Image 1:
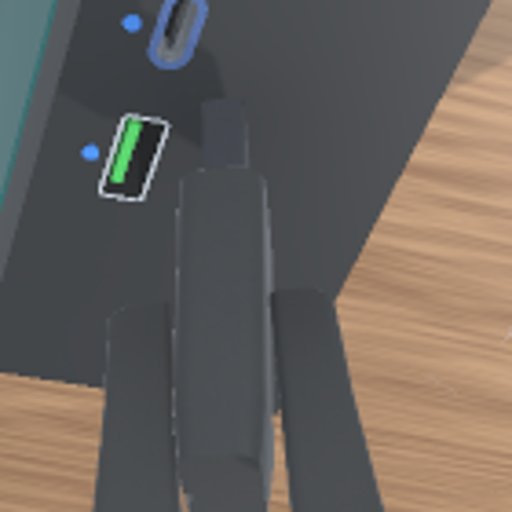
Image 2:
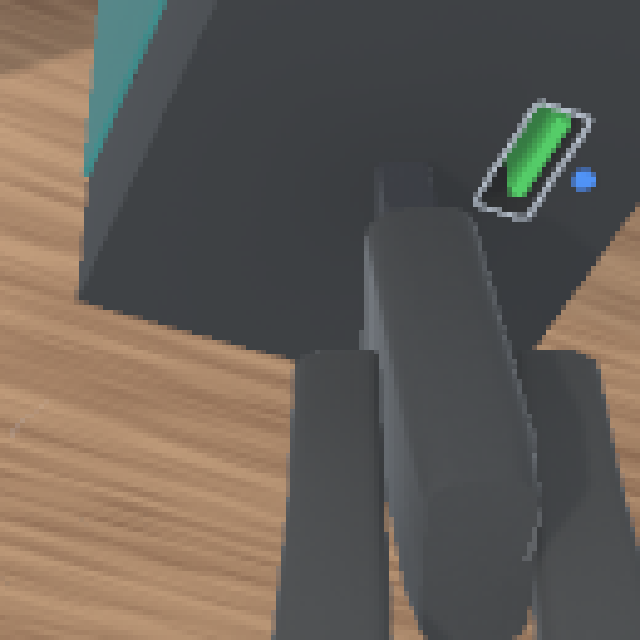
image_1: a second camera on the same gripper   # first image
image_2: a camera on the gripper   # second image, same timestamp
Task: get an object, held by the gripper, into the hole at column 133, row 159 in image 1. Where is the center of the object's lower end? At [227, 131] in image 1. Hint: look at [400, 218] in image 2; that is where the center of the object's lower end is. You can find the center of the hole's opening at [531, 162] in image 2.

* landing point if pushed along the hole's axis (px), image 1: [226, 118]

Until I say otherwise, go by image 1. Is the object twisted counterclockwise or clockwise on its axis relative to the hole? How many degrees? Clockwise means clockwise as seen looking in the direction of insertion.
counterclockwise, 22 degrees

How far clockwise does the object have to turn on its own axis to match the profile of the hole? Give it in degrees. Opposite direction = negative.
+22
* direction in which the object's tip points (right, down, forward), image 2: [-0.08, -0.61, 0.79]

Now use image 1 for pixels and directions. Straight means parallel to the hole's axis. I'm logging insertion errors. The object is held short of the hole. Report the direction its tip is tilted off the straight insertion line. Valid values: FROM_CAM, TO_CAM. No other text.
TO_CAM

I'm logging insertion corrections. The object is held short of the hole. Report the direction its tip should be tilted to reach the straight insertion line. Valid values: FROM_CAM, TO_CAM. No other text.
FROM_CAM
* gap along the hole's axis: 2 mm
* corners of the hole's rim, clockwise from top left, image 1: [126, 116], [166, 124], [139, 199], [101, 192]

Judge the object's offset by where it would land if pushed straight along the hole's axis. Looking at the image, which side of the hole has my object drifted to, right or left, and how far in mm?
Right, 11 mm

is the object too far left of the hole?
no
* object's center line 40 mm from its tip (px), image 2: [465, 509]
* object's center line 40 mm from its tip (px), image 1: [224, 436]

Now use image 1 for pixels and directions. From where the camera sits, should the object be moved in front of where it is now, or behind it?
behind

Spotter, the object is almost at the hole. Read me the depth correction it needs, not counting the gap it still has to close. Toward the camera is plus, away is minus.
-5 mm

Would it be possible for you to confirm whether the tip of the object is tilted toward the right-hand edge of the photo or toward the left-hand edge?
It is tilted toward the right-hand edge.
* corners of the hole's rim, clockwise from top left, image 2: [538, 104], [588, 120], [524, 216], [476, 202]

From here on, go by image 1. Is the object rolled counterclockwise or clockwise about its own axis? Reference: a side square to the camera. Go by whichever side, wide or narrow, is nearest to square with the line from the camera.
counterclockwise
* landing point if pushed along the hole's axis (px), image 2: [399, 200]
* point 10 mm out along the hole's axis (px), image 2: [541, 239]
